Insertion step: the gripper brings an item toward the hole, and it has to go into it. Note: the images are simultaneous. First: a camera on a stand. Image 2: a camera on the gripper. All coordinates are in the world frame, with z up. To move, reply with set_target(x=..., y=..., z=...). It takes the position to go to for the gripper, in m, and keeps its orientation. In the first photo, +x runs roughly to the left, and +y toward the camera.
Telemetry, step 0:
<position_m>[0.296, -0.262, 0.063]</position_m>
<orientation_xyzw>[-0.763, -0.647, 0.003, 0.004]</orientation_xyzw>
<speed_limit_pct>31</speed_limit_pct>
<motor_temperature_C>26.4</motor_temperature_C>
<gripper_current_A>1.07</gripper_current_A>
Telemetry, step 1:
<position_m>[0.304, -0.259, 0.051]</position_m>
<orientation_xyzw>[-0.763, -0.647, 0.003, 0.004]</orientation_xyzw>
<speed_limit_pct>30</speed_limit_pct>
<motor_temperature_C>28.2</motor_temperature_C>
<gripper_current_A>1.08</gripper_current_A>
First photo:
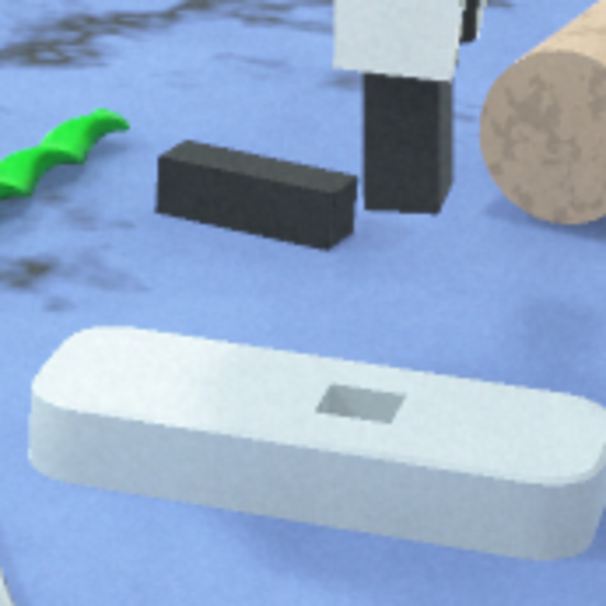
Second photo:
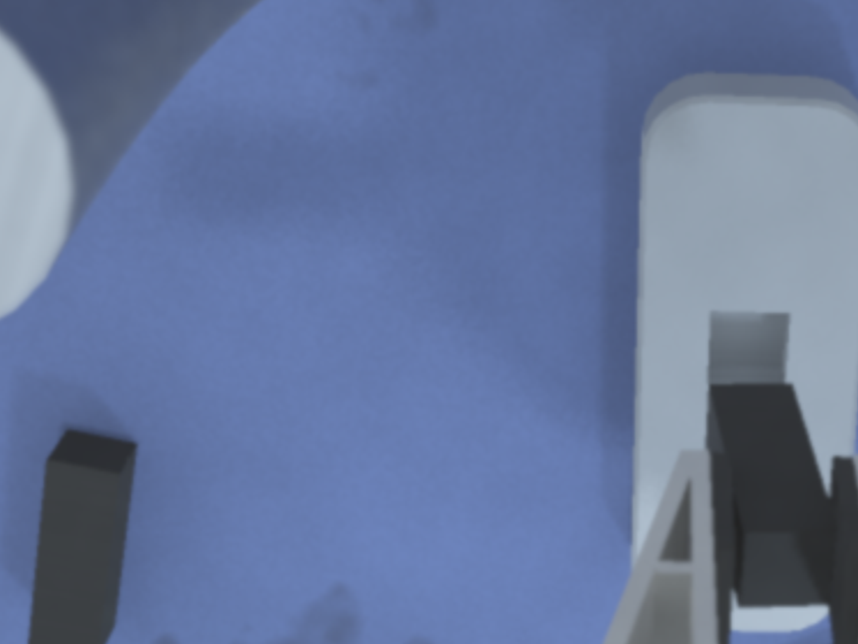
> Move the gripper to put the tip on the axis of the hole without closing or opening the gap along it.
set_target(x=0.307, y=-0.258, z=0.051)

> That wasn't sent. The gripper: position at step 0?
[0.296, -0.262, 0.063]
